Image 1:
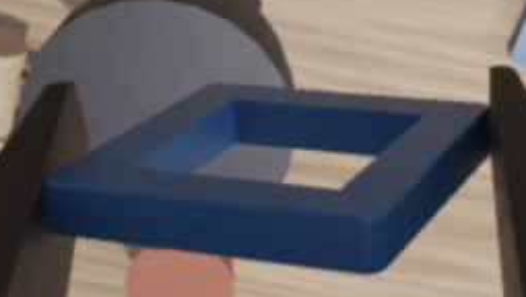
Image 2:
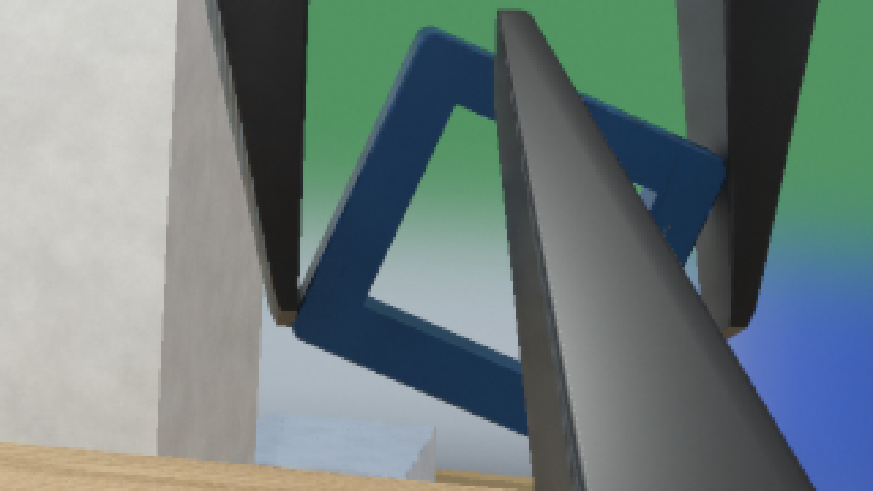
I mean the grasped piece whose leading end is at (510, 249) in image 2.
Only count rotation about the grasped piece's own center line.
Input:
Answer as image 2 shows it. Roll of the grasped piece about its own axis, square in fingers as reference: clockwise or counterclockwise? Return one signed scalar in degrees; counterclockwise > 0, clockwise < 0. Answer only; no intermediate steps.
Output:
-21
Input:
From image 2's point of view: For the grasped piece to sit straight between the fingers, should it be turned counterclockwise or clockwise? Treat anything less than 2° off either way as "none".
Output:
Counterclockwise
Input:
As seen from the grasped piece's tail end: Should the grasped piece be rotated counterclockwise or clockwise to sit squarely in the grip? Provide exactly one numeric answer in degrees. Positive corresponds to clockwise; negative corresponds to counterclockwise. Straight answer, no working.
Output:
21
